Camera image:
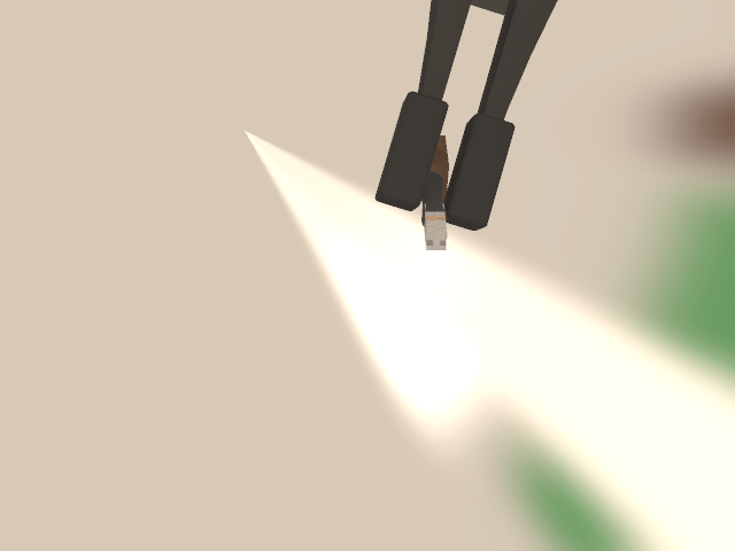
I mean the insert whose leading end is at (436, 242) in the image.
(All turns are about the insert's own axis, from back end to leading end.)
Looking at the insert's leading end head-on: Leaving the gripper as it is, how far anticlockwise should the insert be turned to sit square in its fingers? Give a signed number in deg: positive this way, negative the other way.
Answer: -15
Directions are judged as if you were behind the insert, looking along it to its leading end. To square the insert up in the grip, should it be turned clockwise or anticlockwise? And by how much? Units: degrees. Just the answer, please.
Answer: Anticlockwise, 15°
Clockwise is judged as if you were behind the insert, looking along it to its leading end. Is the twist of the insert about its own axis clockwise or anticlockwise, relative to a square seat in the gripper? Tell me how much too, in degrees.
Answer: Clockwise, 15°
